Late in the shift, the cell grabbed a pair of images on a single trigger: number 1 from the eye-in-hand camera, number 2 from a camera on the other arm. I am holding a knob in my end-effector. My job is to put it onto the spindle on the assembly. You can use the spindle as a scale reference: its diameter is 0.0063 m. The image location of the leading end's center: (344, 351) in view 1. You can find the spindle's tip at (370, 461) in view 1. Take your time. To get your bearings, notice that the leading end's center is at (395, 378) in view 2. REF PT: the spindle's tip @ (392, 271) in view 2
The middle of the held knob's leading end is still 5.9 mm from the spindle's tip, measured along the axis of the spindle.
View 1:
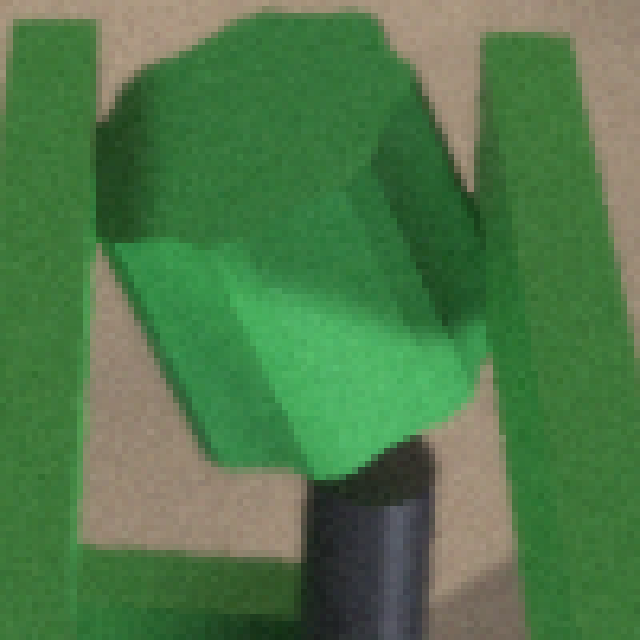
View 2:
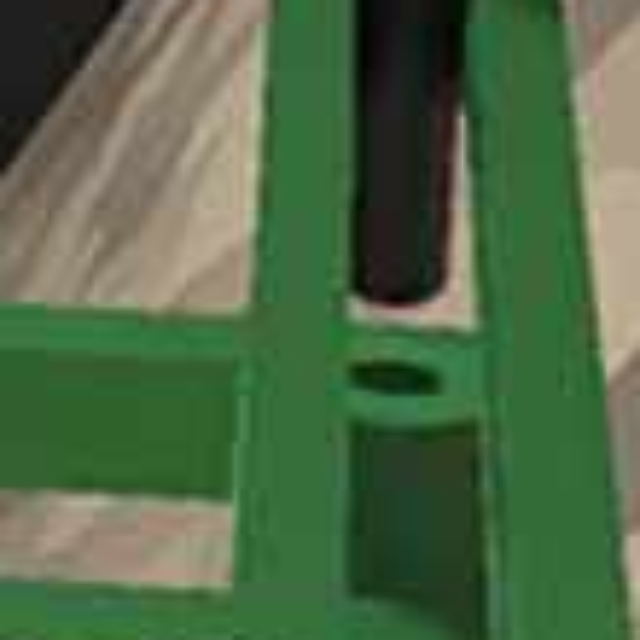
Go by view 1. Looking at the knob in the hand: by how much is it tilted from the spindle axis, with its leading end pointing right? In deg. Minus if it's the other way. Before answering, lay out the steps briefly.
Leading end at (344, 351)
10 mm back along its center line: (267, 184)
If it were straight, that would be at (353, 168)
The difference has a component of 84.8 px left
At about 21.97 px/mm, that's 84.8 / 21.97 = 3.9 mm
Its back end leans asin(3.9 / 10) = 23° that way, so its leading end points right
Answer: +23
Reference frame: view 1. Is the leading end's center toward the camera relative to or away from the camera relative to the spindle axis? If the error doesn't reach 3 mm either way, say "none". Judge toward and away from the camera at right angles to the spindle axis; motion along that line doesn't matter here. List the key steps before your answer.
View 1: leading end at (344, 351), spindle at (370, 461)
View 2: leading end at (395, 378), spindle at (392, 271)
Let g be the gap along the axis, d the offset away from view 1's camera, and s the offset to the right in view 1
s ≈ -1.5 mm
In view 1 it looks 4.8 mm out along the axis: 0.77 g + 0.63 d = 4.8
In view 2 it looks 0.6 mm across the axis (right is positive): 0.99 d - 0.13 s = 0.6
Solving: g = 5.9 mm, d = 0.4 mm
Answer: none
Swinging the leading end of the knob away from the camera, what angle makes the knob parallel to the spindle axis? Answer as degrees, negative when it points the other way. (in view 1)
-3
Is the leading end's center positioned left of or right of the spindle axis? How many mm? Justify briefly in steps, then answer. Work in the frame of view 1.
Leading end at (344, 351), spindle at (370, 461)
Gap along the axis ≈ 5.9 mm
Pushed straight on, it lands at (339, 453)
Its miss has a component of 31.5 px left
Scale that way ≈ 21.27 px/mm
Offset = 31.5 / 21.27 = 1.5 mm
Answer: 1.5 mm left
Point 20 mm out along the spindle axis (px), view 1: (389, 98)
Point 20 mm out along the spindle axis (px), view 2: (374, 564)
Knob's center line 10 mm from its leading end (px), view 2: (383, 563)
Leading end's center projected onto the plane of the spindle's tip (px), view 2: (401, 288)
